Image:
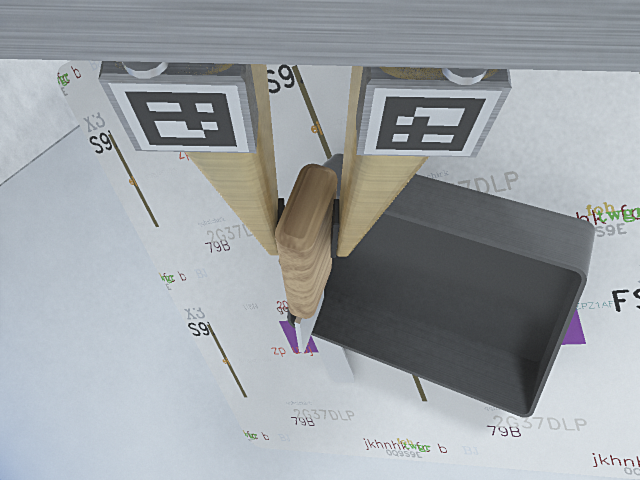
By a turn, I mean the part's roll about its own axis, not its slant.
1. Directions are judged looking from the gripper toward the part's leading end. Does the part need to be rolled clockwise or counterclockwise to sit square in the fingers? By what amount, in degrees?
18.9 degrees counterclockwise
